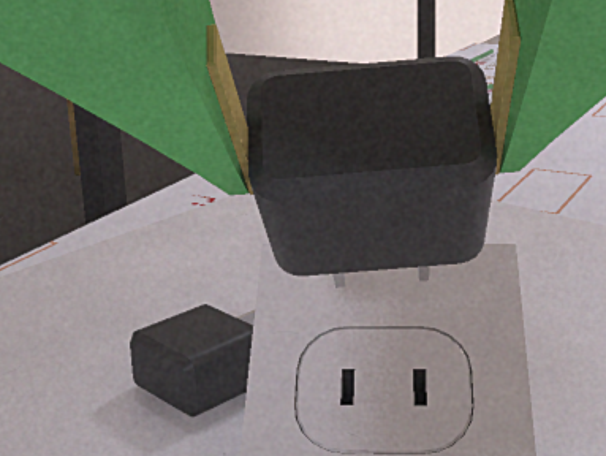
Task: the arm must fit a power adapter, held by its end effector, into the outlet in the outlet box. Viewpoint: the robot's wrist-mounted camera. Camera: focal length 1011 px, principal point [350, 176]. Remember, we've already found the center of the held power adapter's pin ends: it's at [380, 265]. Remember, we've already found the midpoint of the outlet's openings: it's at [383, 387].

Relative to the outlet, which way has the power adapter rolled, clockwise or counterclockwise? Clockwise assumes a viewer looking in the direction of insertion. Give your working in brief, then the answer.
Across its tip, its midline runs from [334, 269] to [426, 262]
Matched to the outlet, that would run from [334, 266] to [427, 265]
So it's rolled about 5° counterclockwise
Answer: Counterclockwise
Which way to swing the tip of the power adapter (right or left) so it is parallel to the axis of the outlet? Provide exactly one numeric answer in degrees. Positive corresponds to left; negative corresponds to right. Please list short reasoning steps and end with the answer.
Tip at [380, 265]
30 mm back along its center line: [373, 178]
If it were straight, that would be at [376, 132]
The difference has a component of 4.3 px left
At about 7.77 px/mm, that's 4.3 / 7.77 = 0.6 mm
Its tail end leans asin(0.6 / 30) = 1° that way, so its tip points right
Answer: +1
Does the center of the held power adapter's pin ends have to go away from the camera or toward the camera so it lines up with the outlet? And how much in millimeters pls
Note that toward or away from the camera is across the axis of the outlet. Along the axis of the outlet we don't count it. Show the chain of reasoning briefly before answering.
Tip at [380, 265], outlet at [383, 387]
Gap along the axis ≈ 32.3 mm
Pushed straight in, it lands at [384, 371]
Its miss has a component of 15.6 px away from the camera
Scale that way ≈ 5.05 px/mm
Offset = 15.6 / 5.05 = 3.1 mm
Answer: Toward, 3.1 mm
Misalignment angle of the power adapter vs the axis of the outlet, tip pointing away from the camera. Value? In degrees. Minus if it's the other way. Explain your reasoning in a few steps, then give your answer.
If it were straight, the power adapter would be seen about 35° from end-on
It's seen about 22° from end-on
Its tail end leans 35 - 22 = 13° toward the camera, so its tip points away from the camera
Answer: +13
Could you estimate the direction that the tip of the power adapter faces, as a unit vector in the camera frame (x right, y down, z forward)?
[0.06, 0.45, 0.89]
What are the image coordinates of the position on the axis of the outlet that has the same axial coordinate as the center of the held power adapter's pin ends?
[380, 282]
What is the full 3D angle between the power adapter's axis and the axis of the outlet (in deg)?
14 degrees
